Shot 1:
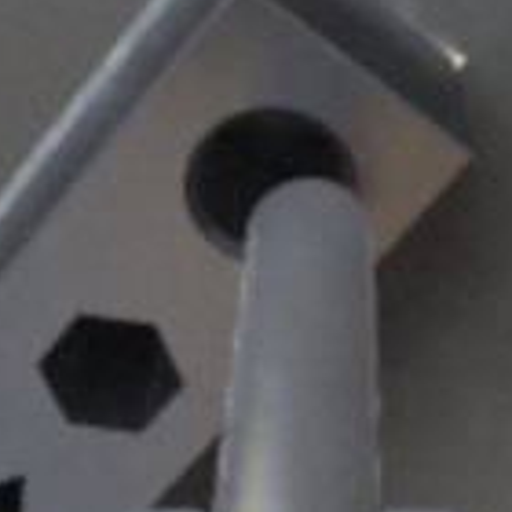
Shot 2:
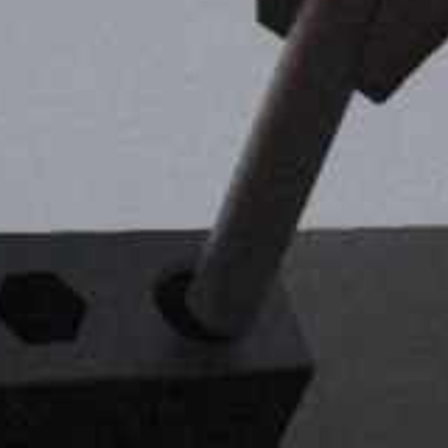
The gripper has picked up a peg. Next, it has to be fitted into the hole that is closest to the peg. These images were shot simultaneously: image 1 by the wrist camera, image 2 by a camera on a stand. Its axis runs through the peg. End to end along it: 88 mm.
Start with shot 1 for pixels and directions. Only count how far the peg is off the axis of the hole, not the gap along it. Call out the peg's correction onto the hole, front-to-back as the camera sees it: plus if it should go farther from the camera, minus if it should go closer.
-3.7 mm

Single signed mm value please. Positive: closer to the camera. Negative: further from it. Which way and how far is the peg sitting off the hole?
-3.7

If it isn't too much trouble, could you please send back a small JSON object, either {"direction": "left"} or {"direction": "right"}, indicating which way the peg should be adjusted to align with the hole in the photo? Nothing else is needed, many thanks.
{"direction": "left"}

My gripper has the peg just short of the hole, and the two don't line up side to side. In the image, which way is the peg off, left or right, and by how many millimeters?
Right, 5.1 mm

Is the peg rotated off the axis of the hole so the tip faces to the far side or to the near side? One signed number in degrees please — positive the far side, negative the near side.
1

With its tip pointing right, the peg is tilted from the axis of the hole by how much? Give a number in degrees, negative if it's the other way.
1

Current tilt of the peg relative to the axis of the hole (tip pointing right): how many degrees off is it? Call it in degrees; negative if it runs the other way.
1
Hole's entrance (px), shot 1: (271, 188)
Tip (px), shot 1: (310, 236)
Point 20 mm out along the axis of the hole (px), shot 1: (268, 260)
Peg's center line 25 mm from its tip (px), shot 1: (306, 331)
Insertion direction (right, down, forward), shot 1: [0.01, -0.45, 0.89]
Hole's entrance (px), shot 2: (204, 300)
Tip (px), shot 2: (223, 304)
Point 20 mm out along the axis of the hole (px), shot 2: (234, 232)
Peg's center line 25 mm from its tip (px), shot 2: (259, 214)
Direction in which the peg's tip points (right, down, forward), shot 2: [-0.31, 0.84, 0.44]
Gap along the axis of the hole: 6.1 mm
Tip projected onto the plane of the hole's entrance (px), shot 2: (214, 324)
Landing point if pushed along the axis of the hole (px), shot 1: (310, 215)

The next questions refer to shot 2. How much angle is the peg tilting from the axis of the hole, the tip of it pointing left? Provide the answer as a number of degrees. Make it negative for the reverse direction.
-1
